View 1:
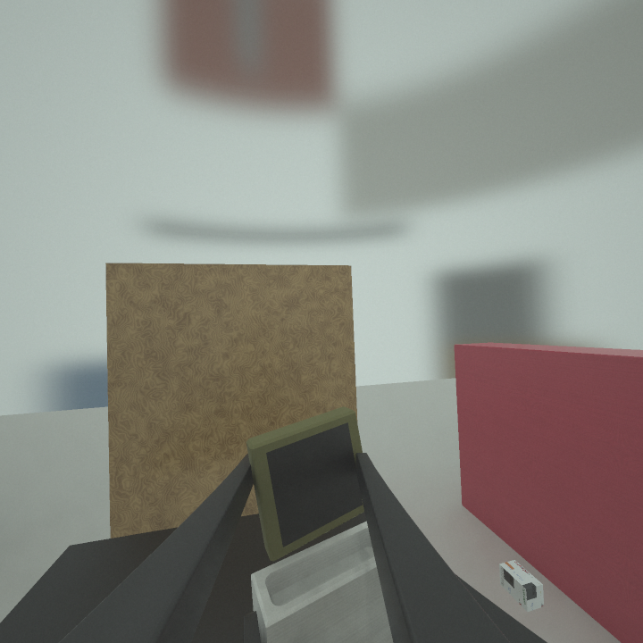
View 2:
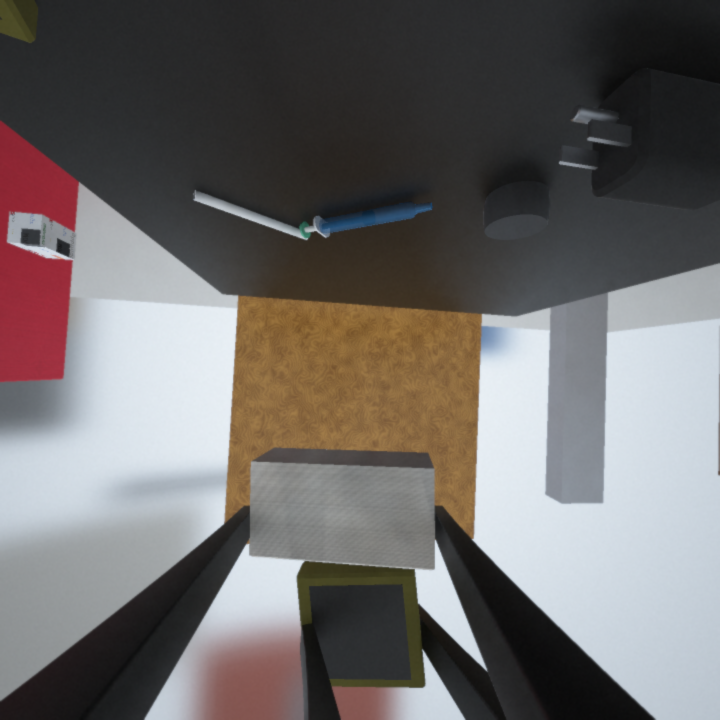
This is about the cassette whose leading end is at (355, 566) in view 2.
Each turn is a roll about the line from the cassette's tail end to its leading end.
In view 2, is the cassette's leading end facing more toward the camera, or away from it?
Toward
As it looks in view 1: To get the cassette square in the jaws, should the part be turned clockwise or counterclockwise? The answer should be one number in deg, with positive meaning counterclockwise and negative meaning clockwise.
-25.9
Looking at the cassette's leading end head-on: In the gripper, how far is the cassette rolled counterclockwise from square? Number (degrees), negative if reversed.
-25.9
